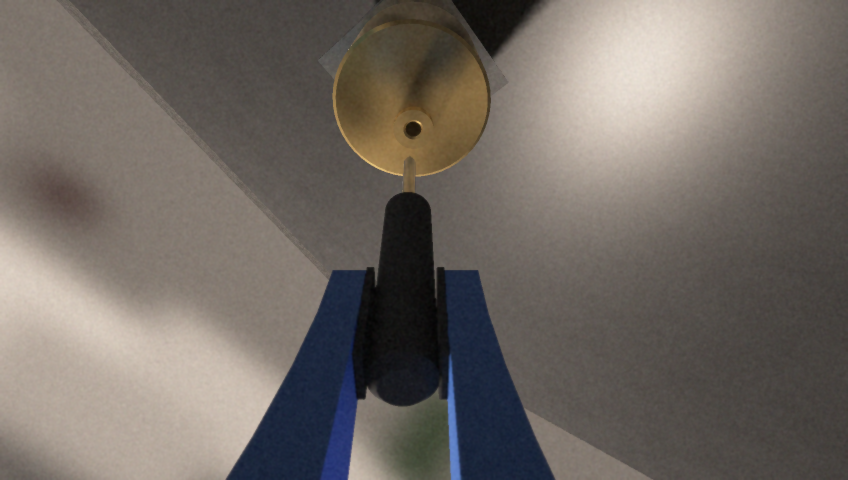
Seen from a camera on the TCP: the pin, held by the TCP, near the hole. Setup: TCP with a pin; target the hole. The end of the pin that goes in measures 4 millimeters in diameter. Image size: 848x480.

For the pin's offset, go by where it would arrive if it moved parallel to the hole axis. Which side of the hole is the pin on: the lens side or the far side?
the far side
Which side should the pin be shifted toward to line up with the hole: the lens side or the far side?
the lens side
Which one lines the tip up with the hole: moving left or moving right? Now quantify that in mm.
0.7 mm right
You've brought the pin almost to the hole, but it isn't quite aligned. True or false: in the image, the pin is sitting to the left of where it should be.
True
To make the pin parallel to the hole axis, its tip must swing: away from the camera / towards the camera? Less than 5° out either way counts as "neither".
neither
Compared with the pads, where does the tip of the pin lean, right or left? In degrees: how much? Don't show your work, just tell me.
1° left
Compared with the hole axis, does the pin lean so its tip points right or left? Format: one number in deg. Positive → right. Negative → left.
-1
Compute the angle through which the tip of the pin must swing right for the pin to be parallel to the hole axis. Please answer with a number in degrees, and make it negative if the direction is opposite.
1
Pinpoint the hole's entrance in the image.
(413, 129)
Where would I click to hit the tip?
(409, 156)
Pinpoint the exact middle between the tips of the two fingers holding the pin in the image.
(406, 287)
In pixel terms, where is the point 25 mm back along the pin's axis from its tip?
(408, 186)
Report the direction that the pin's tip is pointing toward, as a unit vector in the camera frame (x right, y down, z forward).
[-0.01, -0.51, 0.86]
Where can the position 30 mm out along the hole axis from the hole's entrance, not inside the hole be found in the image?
(411, 162)
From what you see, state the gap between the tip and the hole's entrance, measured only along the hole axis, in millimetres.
11.5
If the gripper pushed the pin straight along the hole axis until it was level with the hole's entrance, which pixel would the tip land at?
(410, 144)
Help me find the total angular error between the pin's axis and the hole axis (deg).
1
